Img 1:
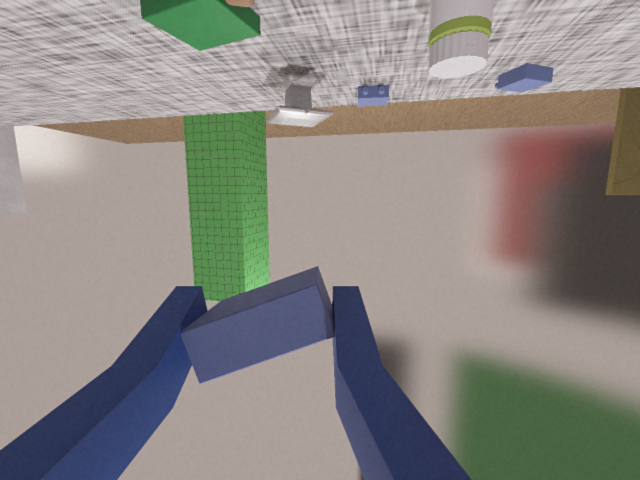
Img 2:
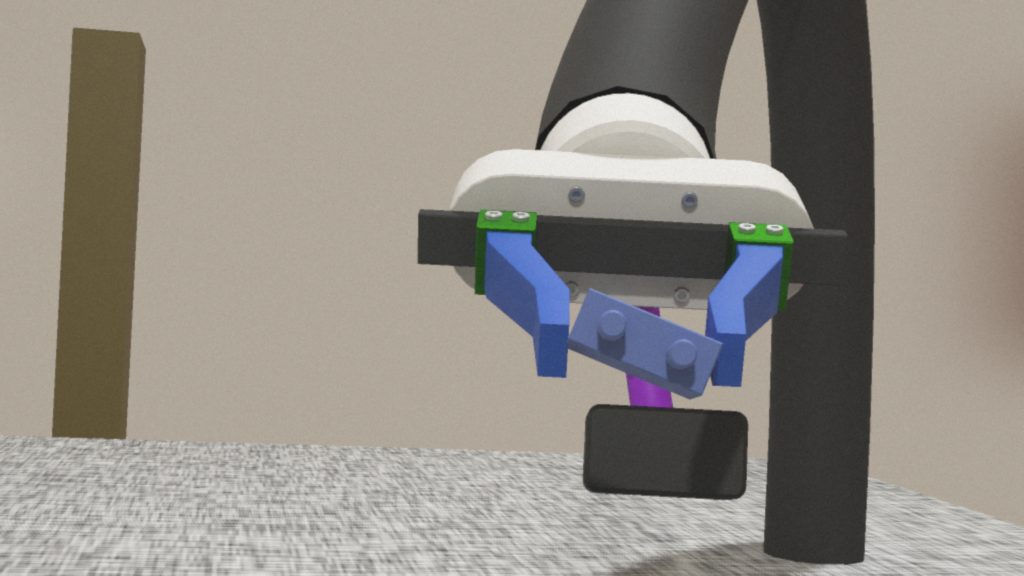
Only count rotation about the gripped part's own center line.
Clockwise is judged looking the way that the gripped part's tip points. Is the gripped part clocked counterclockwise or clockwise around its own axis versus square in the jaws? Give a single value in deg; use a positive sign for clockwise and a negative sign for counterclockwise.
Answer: -19.7
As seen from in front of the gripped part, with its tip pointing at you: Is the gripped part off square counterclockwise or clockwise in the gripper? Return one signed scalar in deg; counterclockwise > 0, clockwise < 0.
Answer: -19.7
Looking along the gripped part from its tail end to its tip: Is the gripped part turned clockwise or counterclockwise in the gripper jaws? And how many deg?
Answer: counterclockwise, 19.7 degrees
